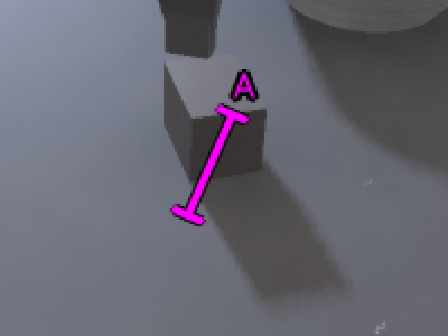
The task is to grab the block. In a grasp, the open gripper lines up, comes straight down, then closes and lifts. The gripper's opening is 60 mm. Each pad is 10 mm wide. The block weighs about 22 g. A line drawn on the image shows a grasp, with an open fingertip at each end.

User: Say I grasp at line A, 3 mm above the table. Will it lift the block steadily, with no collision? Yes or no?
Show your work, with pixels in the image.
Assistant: Open fingertips: [188, 215] and [232, 114]
Way in: a finger hits the block at [220, 57].
Answer: No
